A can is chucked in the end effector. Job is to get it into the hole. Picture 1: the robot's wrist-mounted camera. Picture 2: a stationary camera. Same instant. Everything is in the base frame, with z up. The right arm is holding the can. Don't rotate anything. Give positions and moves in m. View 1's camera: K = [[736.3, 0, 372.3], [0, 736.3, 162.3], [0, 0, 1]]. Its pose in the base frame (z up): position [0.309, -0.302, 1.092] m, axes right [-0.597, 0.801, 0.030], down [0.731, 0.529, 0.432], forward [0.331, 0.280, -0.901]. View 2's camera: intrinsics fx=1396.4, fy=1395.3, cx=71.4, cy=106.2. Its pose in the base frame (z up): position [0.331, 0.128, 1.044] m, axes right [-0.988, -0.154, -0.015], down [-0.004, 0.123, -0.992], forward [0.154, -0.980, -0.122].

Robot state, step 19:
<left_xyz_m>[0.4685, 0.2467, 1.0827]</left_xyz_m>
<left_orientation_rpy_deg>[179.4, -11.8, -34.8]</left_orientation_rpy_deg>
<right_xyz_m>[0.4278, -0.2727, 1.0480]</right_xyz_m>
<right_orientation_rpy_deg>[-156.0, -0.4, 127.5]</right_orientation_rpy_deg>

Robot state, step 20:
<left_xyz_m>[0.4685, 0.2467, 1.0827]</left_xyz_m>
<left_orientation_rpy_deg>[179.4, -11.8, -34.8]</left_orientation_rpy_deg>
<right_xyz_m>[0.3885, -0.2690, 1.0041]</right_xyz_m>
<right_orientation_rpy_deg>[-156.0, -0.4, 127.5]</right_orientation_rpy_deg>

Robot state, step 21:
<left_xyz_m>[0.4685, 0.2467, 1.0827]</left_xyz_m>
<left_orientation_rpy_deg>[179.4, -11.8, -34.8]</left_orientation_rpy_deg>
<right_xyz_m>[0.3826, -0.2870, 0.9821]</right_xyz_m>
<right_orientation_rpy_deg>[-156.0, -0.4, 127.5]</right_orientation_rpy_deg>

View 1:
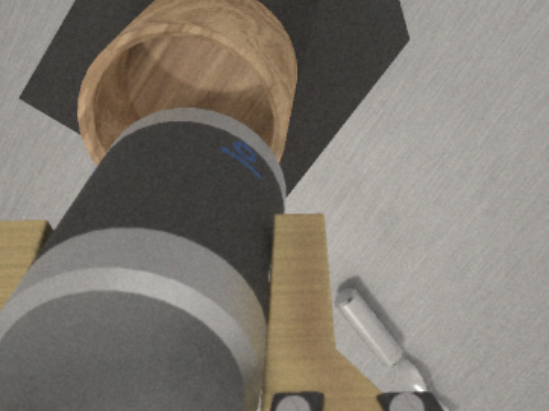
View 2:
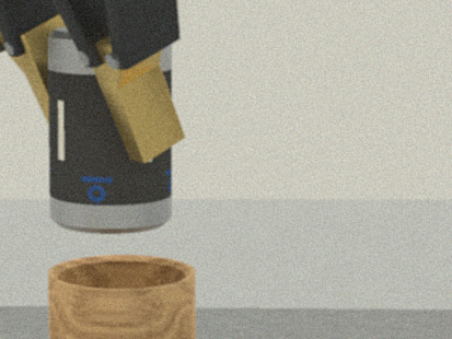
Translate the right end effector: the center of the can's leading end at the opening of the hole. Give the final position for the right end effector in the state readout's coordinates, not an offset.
[0.3805, -0.2954, 0.9646]
